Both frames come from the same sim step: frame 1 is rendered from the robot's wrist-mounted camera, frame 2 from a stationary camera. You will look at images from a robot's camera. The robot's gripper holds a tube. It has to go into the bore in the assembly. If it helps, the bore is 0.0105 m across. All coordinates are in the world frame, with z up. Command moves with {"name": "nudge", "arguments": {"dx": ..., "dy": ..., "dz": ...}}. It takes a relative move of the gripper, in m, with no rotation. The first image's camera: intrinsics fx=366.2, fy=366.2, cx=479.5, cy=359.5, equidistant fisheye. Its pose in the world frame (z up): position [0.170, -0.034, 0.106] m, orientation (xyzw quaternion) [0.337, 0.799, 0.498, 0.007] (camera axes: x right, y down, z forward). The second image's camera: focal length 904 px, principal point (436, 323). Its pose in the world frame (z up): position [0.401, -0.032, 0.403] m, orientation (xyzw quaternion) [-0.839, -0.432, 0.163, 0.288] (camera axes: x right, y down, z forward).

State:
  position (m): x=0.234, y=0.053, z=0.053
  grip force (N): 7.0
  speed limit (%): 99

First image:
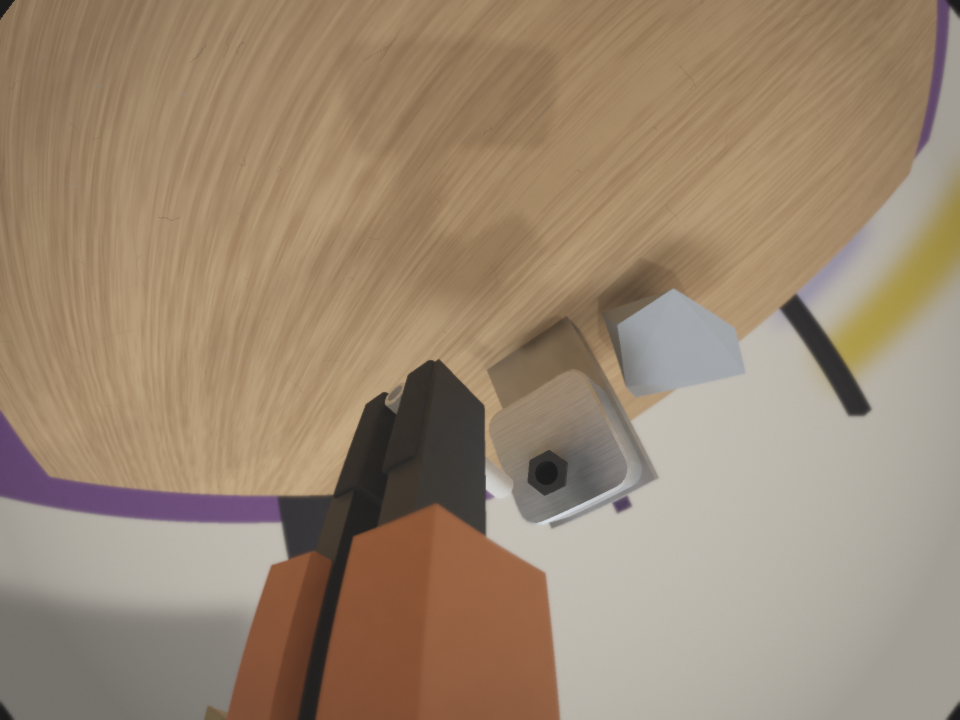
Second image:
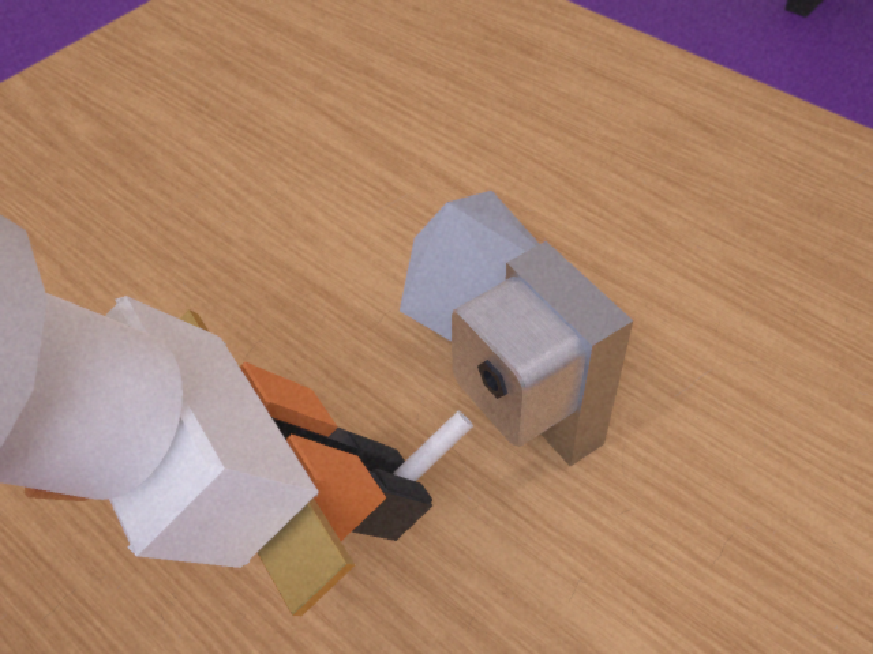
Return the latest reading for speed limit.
99%
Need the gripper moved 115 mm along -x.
{"name": "nudge", "arguments": {"dx": -0.115, "dy": 0.000, "dz": 0.000}}
